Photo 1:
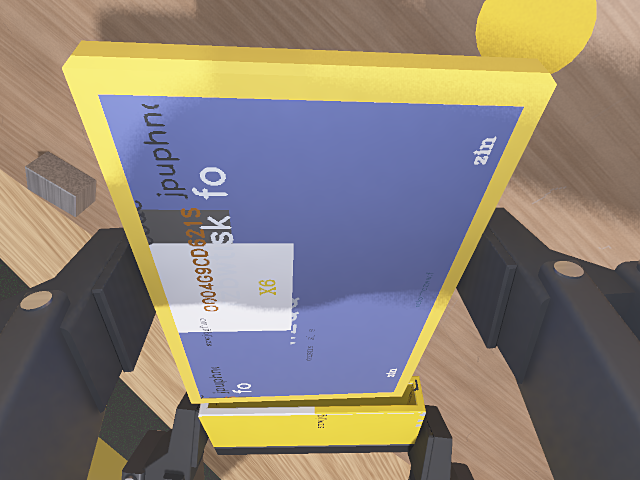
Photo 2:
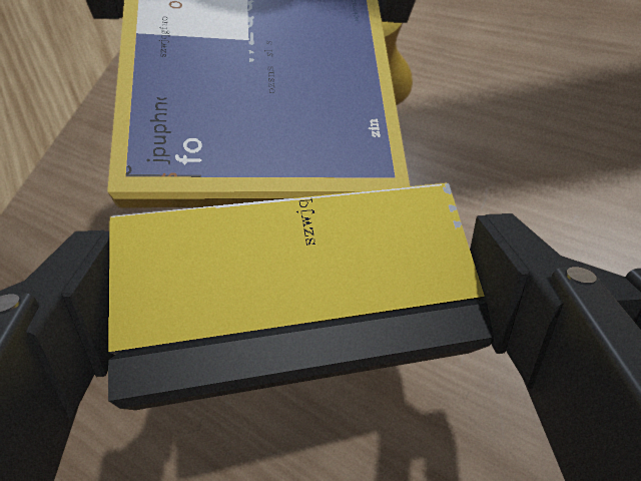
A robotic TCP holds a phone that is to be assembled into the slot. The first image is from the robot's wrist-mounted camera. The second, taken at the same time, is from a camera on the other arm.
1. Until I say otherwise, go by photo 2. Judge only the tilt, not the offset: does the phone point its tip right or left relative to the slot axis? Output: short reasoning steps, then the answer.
Tip at (268, 202)
50 mm back along its center line: (260, 42)
If it were straight, that would be at (246, 48)
The difference has a component of 14.4 px right
At about 3.52 px/mm, that's 14.4 / 3.52 = 4.1 mm
Its rear end leans asin(4.1 / 50) = 5° that way, so its tip points left
Answer: Left
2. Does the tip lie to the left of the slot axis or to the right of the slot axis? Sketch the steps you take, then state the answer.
Tip at (268, 202), slot at (288, 211)
Gap along the axis ≈ 2.9 mm
Pushed straight in, it lands at (269, 213)
Its miss has a component of 19.1 px left
Scale that way ≈ 4.12 px/mm
Offset = 19.1 / 4.12 = 4.6 mm
Answer: Left
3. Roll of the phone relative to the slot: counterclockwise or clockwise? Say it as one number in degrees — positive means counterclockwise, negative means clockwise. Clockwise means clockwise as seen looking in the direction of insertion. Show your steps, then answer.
Across its tip, its midline runs from (117, 203) to (402, 201)
Matched to the slot, that would run from (119, 206) to (404, 198)
So it's rolled about 3° counterclockwise
Answer: 3
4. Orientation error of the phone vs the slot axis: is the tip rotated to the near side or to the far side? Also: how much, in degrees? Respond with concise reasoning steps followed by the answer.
Tip at (268, 202)
50 mm back along its center line: (260, 42)
If it were straight, that would be at (246, 48)
The difference has a component of 5.1 px to the near side
At about 2.8 px/mm, that's 5.1 / 2.8 = 1.8 mm
Its rear end leans asin(1.8 / 50) = 2° that way, so its tip points to the far side
Answer: Far side, 2°
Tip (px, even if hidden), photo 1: (298, 391)
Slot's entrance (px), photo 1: (312, 394)
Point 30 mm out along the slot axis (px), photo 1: (309, 350)
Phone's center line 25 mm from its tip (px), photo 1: (300, 357)
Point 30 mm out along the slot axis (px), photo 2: (273, 111)
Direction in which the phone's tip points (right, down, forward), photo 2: [0.09, 0.94, -0.34]
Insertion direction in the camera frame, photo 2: [0.17, 0.92, -0.37]
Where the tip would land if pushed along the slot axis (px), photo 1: (298, 394)
